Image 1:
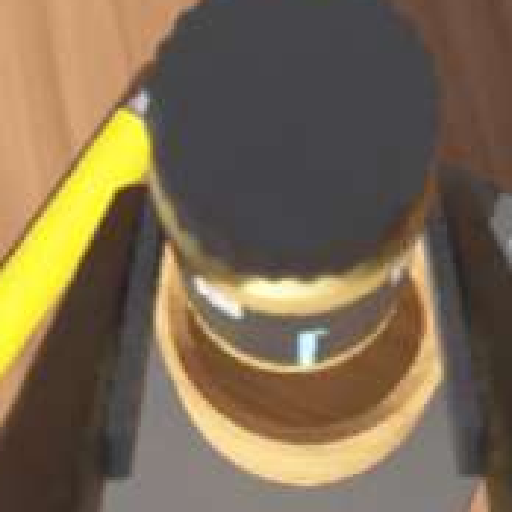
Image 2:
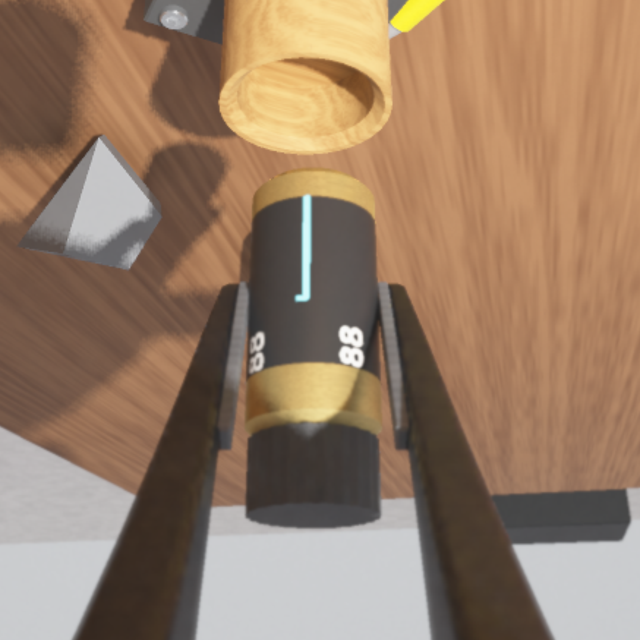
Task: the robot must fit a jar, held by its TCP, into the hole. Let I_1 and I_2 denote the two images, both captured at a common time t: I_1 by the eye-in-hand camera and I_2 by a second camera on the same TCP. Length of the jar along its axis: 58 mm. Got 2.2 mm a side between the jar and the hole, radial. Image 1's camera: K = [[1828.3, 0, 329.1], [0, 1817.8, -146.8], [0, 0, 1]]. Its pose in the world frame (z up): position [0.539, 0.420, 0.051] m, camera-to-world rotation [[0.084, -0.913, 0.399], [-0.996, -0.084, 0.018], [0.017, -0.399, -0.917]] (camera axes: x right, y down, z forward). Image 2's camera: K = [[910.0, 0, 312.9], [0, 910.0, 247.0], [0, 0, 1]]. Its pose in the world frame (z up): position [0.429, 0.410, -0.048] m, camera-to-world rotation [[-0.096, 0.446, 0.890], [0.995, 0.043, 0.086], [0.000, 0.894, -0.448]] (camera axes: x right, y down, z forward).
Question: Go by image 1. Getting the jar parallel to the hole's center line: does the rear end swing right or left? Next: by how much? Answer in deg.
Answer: 0.0 deg

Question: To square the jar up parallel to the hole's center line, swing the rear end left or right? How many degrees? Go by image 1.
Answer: 0.0 deg

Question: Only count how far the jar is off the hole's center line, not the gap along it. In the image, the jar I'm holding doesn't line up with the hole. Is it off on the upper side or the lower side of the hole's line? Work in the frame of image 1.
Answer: upper

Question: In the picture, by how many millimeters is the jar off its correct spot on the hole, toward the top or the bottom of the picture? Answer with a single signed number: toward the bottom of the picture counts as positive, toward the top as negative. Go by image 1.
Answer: -0.6 mm

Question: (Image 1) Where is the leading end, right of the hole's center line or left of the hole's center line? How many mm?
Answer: 1.5 mm left
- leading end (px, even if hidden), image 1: (293, 259)
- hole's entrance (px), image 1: (307, 298)
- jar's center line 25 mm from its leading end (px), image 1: (293, 206)
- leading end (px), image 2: (313, 193)
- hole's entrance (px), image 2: (305, 107)
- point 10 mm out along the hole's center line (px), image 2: (305, 151)
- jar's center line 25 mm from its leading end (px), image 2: (313, 318)
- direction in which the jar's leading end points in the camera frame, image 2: [0.00, -0.89, 0.45]
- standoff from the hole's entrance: 18.9 mm
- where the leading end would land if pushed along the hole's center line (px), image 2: (313, 109)
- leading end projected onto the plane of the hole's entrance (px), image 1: (293, 293)

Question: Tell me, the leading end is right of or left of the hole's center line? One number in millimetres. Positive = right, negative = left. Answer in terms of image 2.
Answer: 1.5

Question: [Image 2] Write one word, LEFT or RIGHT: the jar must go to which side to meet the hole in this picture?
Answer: LEFT
